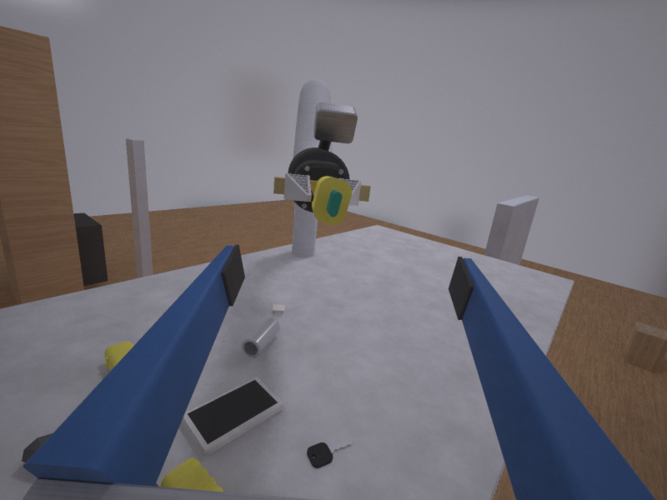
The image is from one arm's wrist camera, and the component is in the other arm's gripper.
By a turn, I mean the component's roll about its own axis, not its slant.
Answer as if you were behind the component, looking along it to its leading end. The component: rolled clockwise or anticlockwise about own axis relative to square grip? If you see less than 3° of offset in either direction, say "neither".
anticlockwise
